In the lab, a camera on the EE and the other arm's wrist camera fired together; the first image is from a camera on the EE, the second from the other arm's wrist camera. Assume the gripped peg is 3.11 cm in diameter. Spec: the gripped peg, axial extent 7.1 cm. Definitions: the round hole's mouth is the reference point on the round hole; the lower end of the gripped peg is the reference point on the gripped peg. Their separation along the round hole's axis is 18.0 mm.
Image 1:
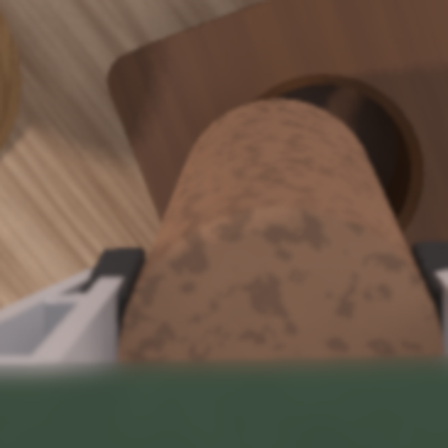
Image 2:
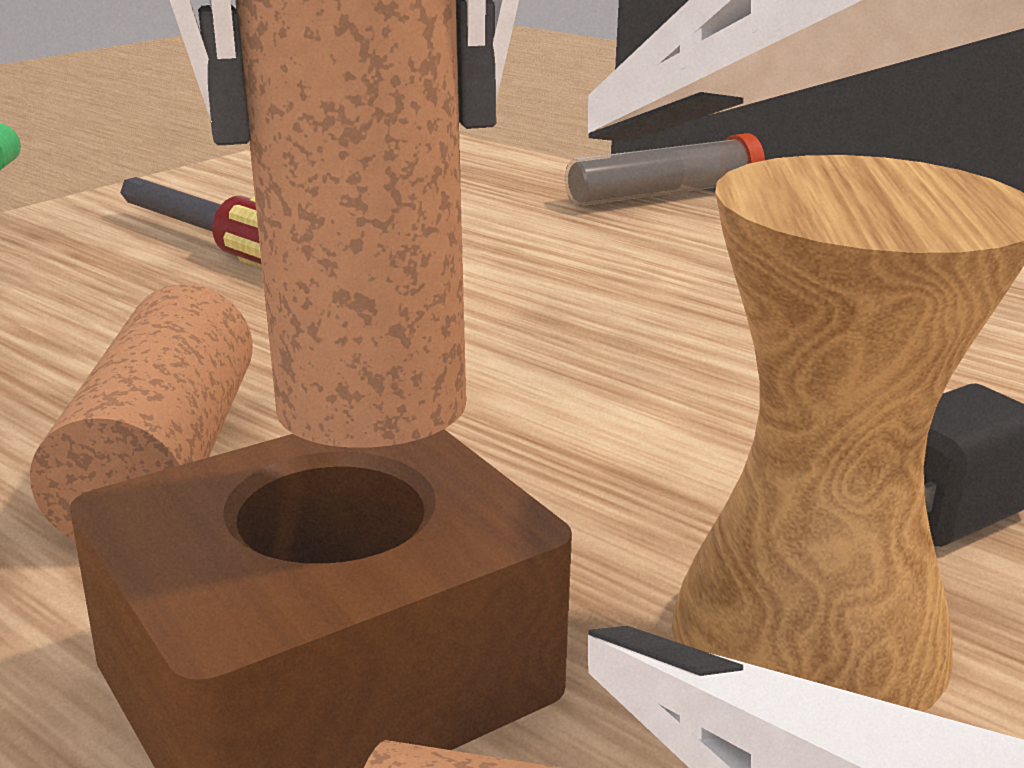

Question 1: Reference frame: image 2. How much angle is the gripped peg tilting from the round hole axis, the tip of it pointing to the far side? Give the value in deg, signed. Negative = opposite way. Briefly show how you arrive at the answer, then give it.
Tip at (372, 404)
50 mm back along its center line: (352, 98)
If it were straight, that would be at (359, 100)
The difference has a component of 2.6 px to the far side
At about 1.57 px/mm, that's 2.6 / 1.57 = 1.7 mm
Its rear end leans asin(1.7 / 50) = 2° that way, so its tip points to the near side
=> -2

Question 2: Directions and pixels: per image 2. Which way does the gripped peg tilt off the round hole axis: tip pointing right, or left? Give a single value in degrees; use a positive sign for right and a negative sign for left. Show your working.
Tip at (372, 404)
50 mm back along its center line: (352, 98)
If it were straight, that would be at (359, 100)
The difference has a component of 5.9 px left
At about 6.85 px/mm, that's 5.9 / 6.85 = 0.9 mm
Its rear end leans asin(0.9 / 50) = 1° that way, so its tip points right
=> 1

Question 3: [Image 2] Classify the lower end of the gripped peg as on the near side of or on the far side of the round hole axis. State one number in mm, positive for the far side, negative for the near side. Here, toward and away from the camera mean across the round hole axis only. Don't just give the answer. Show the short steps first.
Tip at (372, 404), round hole at (330, 503)
Gap along the axis ≈ 18.0 mm
Pushed straight in, it lands at (376, 497)
Its miss has a component of 2.9 px to the far side
Scale that way ≈ 3.08 px/mm
Offset = 2.9 / 3.08 = 0.9 mm
=> 0.9

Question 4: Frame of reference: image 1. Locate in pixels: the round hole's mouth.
(322, 175)

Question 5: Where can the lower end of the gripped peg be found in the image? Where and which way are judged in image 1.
(277, 195)

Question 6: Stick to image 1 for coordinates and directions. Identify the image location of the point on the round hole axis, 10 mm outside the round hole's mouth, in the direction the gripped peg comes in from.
(324, 185)

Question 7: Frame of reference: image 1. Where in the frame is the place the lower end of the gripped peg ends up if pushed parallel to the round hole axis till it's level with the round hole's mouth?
(278, 175)

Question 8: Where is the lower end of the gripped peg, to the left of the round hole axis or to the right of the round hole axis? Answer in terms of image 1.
left

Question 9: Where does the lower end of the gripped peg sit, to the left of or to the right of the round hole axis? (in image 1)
left
